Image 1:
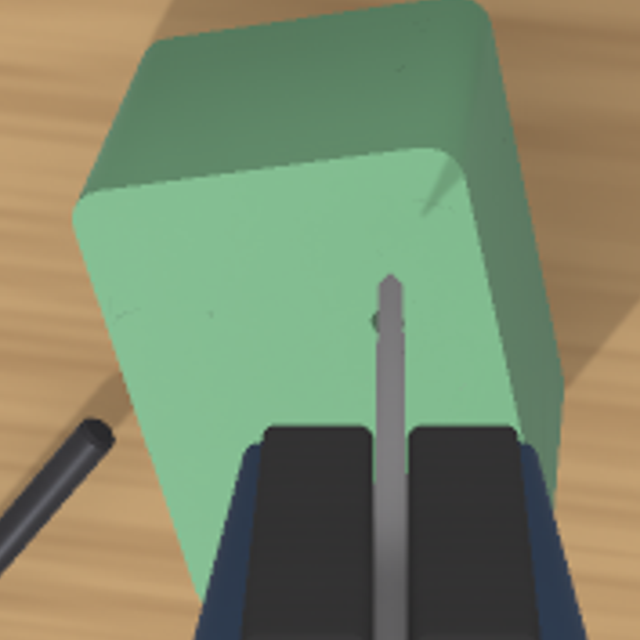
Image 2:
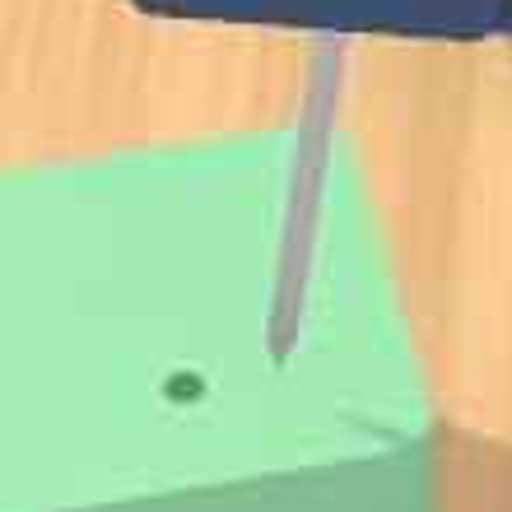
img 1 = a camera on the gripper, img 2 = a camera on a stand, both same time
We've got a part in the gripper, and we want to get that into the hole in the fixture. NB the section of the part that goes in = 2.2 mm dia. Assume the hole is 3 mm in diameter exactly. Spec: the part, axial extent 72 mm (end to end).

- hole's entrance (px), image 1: (387, 322)
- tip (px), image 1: (390, 273)
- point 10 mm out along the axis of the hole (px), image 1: (374, 387)
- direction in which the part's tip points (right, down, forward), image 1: [0.00, -0.45, 0.89]
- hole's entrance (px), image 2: (184, 387)
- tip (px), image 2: (276, 365)
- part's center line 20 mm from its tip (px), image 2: (305, 186)
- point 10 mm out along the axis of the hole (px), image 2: (174, 289)
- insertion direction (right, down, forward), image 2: [-0.01, 0.70, 0.71]
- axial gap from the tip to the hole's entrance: 2.7 mm
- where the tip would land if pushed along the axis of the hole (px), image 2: (278, 391)
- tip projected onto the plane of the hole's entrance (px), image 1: (394, 257)
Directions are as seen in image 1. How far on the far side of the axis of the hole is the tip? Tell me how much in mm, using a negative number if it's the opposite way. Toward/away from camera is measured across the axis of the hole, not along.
-6.7
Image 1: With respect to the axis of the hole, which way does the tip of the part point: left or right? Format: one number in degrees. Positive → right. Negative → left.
-4.8
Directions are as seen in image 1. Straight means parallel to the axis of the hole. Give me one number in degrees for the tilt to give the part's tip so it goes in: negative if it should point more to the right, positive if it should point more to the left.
-4.8°
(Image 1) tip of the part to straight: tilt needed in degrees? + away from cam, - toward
-9.5°
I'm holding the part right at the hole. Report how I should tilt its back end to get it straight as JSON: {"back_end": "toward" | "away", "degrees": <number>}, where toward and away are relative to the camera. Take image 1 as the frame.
{"back_end": "away", "degrees": 9.5}
